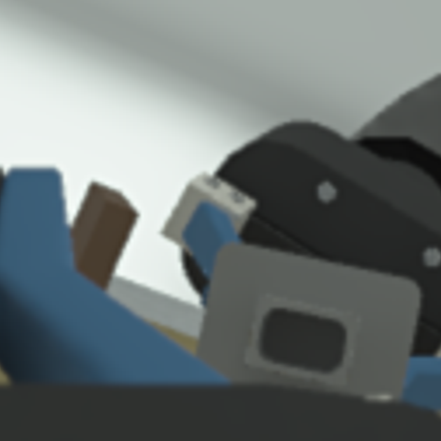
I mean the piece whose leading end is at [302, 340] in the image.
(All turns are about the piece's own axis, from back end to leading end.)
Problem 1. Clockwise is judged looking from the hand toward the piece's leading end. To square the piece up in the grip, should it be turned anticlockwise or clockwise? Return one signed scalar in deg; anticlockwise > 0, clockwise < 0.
20
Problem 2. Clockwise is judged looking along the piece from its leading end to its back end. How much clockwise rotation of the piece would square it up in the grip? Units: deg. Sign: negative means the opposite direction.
20
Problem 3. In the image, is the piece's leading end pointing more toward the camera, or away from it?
toward
